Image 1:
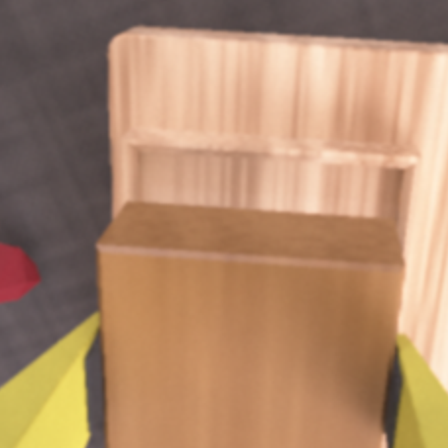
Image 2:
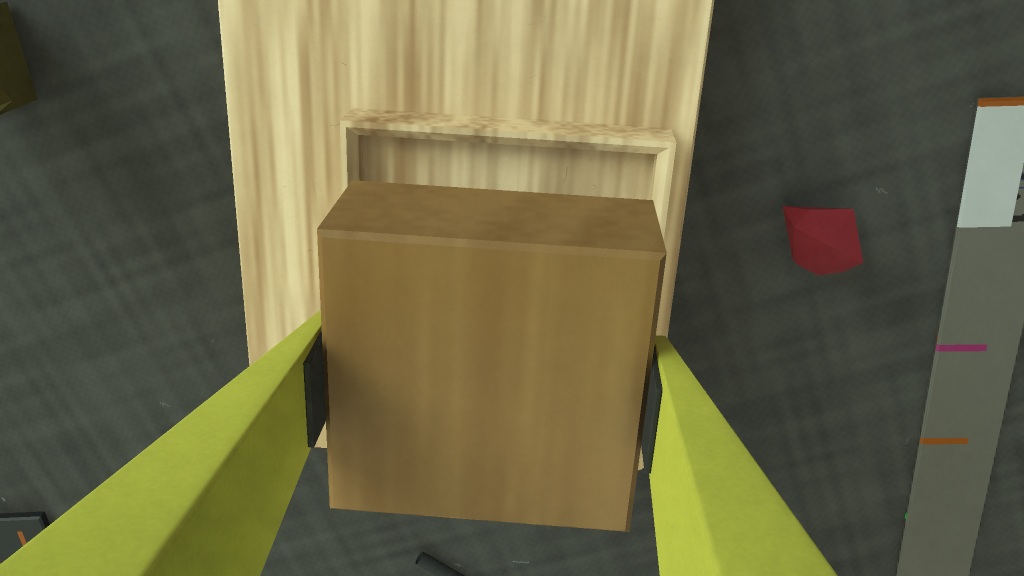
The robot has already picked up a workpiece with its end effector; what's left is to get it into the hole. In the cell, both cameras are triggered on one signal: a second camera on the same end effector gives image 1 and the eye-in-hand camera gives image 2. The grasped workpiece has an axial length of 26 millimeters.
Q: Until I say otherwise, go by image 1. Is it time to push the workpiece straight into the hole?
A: Yes. It's lined up and straight, so push it straight in.
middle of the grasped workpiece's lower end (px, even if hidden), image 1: (254, 325)
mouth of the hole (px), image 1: (263, 284)
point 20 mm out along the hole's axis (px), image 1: (257, 322)
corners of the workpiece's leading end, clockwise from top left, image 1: (132, 204), (388, 221), (362, 434), (138, 417)
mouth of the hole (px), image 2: (499, 284)
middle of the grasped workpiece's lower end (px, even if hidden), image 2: (495, 322)
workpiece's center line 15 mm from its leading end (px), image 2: (489, 360)
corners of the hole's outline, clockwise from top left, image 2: (356, 137), (658, 157), (626, 414), (362, 395)
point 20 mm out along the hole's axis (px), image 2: (492, 327)
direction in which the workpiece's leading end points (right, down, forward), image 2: [0.06, -0.42, 0.91]
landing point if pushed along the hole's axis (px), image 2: (502, 280)
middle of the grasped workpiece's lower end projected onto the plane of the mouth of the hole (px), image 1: (260, 288)
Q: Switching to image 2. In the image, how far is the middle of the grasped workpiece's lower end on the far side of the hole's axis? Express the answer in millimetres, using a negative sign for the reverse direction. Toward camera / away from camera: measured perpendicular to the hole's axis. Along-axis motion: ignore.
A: -1.2
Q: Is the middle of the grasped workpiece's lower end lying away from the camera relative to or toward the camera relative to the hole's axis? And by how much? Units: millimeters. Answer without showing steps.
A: 1.2 mm toward
